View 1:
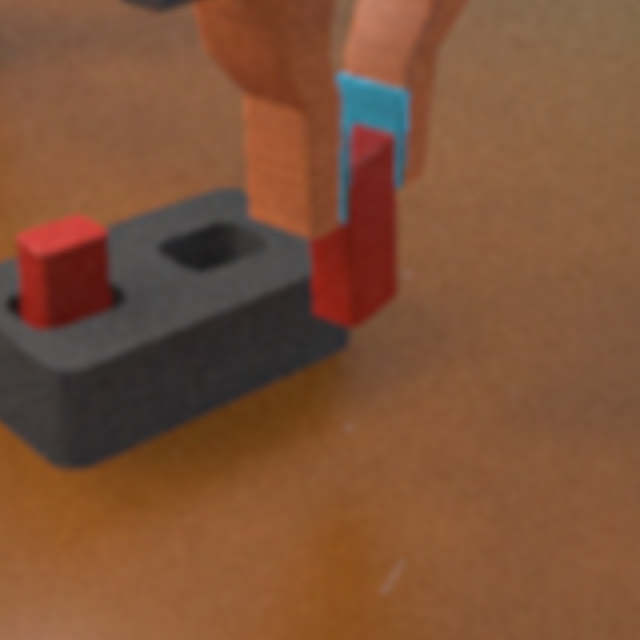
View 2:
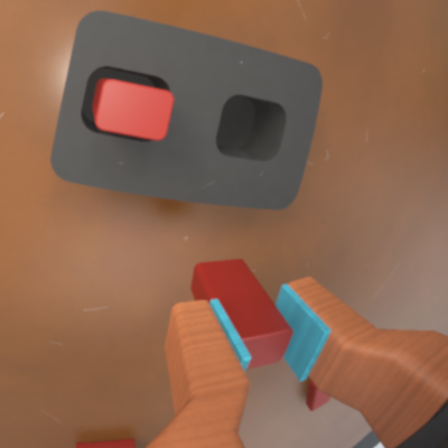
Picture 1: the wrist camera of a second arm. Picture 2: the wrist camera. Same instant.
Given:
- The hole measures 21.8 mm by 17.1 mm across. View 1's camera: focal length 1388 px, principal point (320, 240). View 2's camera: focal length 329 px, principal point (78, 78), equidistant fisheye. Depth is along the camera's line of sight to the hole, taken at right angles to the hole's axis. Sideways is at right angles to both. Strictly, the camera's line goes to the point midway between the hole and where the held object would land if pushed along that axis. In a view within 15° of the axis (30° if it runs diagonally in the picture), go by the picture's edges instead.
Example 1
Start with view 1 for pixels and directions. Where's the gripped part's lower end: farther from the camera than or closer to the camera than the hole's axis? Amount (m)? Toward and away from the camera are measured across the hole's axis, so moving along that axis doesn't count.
0.0321 m closer

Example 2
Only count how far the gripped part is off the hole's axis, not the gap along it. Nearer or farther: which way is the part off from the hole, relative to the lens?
Nearer

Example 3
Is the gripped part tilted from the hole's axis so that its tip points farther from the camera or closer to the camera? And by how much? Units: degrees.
3 degrees farther

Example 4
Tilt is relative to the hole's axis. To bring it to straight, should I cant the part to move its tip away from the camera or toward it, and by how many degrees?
Tip toward the camera, 3°

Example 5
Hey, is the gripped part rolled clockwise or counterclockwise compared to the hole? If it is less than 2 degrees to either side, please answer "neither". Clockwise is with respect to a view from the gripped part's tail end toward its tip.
Counterclockwise

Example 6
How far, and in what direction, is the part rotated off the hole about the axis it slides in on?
11 degrees counterclockwise
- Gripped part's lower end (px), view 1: (356, 303)
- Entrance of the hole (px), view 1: (213, 245)
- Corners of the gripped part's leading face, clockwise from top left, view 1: (310, 314), (357, 277), (402, 293), (356, 331)
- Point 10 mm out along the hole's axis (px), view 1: (213, 203)
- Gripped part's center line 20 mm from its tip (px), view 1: (353, 212)
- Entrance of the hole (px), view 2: (253, 129)
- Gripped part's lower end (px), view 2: (217, 275)
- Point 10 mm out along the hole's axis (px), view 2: (271, 134)
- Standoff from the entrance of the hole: 0.0047 m
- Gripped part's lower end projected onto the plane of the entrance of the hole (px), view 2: (212, 267)
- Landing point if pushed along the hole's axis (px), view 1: (355, 324)
